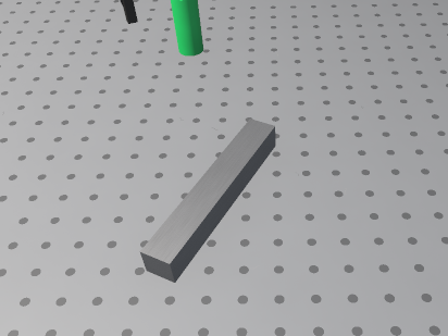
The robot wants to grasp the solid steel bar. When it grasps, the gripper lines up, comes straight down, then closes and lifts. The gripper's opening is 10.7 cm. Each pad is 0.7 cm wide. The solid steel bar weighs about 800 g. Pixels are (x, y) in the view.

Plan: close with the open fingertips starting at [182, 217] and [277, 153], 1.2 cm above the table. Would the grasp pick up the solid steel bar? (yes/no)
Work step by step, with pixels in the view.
Way in: a finger hits the solid steel bar at [177, 207].
Answer: no
